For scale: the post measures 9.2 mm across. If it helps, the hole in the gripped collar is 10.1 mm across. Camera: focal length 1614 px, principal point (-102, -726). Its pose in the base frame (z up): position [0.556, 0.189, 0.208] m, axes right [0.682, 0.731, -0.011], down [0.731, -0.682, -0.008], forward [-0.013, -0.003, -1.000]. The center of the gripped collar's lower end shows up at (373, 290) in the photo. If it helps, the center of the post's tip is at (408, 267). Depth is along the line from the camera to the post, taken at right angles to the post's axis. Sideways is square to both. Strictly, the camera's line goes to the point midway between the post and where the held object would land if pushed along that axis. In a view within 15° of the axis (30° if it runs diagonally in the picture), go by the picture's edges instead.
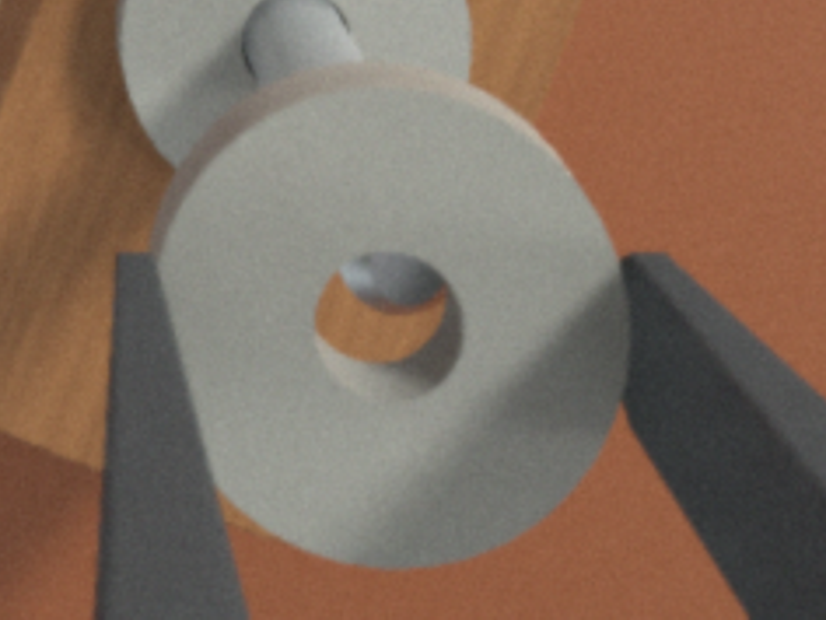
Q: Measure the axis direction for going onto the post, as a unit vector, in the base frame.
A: [0.00, 0.00, -1.00]
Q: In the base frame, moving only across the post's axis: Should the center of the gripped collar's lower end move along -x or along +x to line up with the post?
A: +x
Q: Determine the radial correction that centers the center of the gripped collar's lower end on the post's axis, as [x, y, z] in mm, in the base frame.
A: [1.0, 2.8, 0.0]
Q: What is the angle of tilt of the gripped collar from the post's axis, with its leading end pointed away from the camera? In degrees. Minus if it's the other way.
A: 2
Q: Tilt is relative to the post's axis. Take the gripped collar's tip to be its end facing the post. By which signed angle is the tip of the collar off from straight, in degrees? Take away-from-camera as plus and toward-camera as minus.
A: +2°
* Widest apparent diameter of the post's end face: 78 px
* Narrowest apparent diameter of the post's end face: 77 px
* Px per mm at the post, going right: 14.2
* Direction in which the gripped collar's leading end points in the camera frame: [0.04, 0.03, 1.00]
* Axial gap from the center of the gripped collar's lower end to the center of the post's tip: 0.7 mm
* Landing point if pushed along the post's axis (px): (370, 283)
